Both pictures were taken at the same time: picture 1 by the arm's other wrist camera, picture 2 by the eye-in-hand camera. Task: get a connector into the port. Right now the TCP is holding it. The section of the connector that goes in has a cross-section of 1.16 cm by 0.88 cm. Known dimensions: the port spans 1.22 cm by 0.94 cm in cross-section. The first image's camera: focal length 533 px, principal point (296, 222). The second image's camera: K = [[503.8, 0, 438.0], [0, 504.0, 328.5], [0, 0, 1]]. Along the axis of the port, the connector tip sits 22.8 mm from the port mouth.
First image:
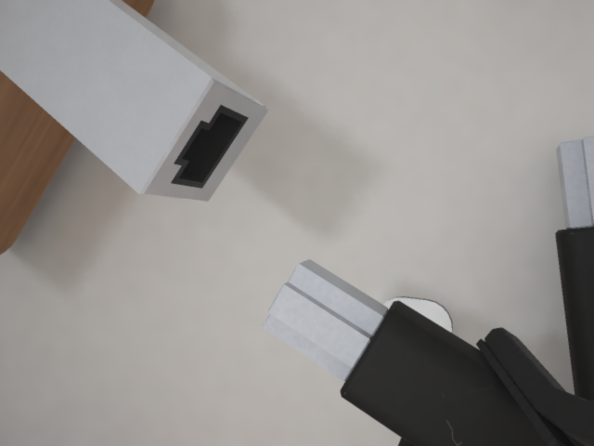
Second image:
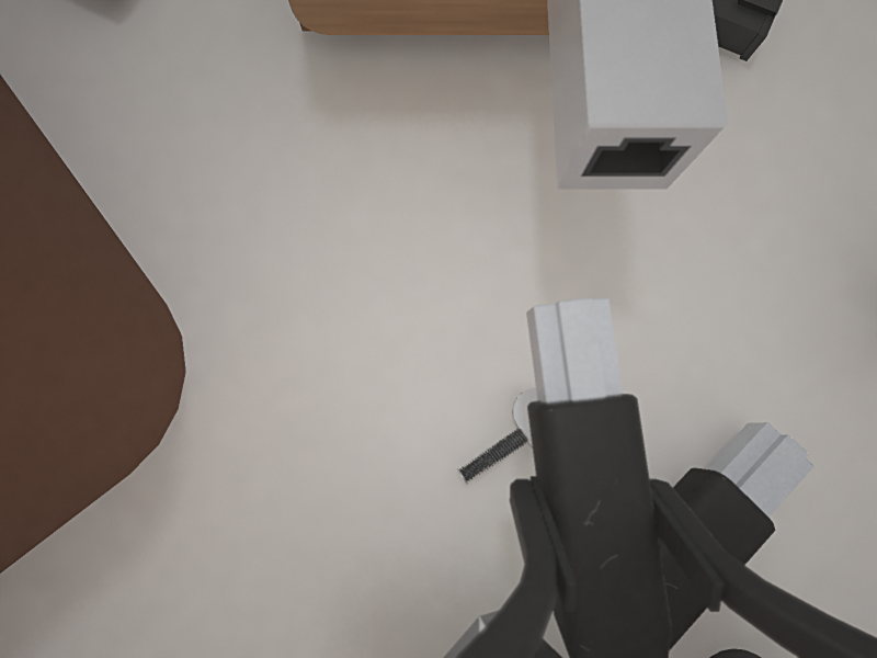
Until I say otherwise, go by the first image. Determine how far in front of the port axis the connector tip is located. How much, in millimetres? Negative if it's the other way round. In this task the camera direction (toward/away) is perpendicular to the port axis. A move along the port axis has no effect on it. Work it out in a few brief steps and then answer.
The first image: leading end at (285, 291), port at (210, 149)
The second image: leading end at (565, 304), port at (632, 161)
Let g be the gap along the axis, d the offset away from the first image's camera, and s the offset downward in the first image
s ≈ 9.7 mm
In the first image it looks 22.8 mm out along the axis: 0.87 g + 0.49 d - 0.03 s = 22.8
In the second image it looks -11.7 mm across the axis (right is positive): -0.62 d - 0.79 s = -11.7
Solving: g = 22.9 mm, d = 6.5 mm
So: -6.5
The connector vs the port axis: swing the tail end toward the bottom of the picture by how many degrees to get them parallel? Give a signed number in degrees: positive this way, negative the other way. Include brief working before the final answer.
Leading end at (285, 291)
30 mm back along its center line: (456, 401)
If it were straight, that would be at (442, 427)
The difference has a component of 28.4 px toward the top of the picture
At about 7.0 px/mm, that's 28.4 / 7.0 = 4.1 mm
Its tail end leans asin(4.1 / 30) = 8° that way, so its leading end points toward the bottom of the picture
So: +8
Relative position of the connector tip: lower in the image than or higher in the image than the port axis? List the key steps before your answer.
Leading end at (285, 291), port at (210, 149)
Gap along the axis ≈ 22.8 mm
Pushed straight in, it lands at (187, 206)
Its miss has a component of 58.8 px toward the bottom of the picture
Scale that way ≈ 6.06 px/mm
Offset = 58.8 / 6.06 = 9.7 mm
So: lower
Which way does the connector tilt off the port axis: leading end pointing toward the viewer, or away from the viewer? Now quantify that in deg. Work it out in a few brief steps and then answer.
If it were straight, the connector would be seen about 76° from end-on
It's seen about 80° from end-on
Its tail end leans 80 - 76 = 4° away from the viewer, so its leading end points toward the viewer
So: 4 degrees toward
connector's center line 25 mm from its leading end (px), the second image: (587, 463)
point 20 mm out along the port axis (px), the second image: (643, 280)
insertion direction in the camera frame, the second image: [0.00, -0.98, 0.20]
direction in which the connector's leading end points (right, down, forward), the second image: [-0.11, -0.99, 0.10]
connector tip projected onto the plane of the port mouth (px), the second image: (558, 174)
